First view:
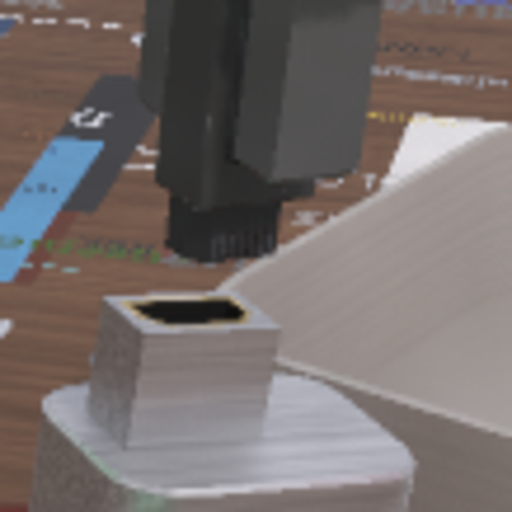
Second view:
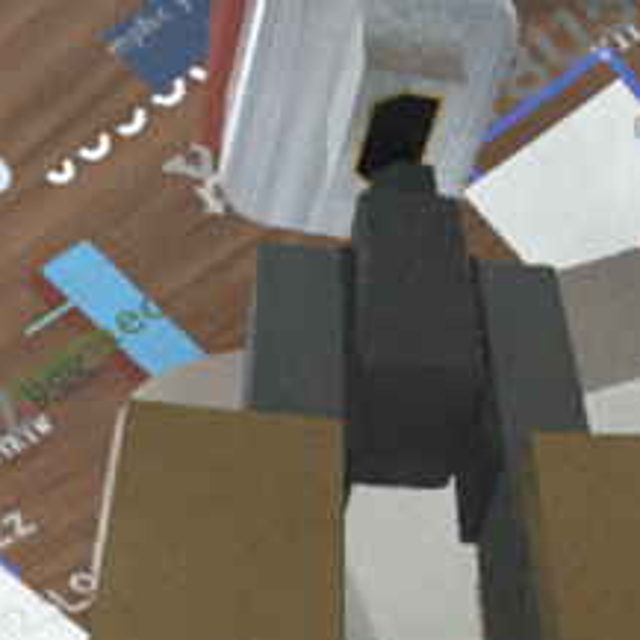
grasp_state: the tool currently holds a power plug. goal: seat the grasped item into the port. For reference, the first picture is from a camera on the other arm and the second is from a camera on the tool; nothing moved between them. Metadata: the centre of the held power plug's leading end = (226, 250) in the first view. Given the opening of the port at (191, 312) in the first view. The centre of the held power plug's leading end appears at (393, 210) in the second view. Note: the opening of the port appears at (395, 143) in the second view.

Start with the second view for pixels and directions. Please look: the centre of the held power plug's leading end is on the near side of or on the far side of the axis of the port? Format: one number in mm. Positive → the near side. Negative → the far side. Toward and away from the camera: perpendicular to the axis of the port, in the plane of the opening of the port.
-3.9
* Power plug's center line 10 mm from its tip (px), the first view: (235, 176)
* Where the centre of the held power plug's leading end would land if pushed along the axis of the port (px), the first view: (216, 309)
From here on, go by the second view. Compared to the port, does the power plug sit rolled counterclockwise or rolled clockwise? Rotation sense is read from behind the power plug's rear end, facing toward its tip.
Counterclockwise
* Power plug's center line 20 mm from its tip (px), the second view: (401, 321)
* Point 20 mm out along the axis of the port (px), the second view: (402, 252)
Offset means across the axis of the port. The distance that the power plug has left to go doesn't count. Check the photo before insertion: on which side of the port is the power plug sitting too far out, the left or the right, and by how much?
The left, 0.7 mm
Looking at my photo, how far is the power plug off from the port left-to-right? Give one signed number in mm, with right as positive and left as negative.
-0.7 mm
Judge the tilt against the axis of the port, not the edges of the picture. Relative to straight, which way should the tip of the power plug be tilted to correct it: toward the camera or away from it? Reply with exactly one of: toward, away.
toward
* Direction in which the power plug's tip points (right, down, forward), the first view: [-0.09, 0.87, 0.49]
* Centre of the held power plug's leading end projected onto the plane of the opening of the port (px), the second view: (390, 168)
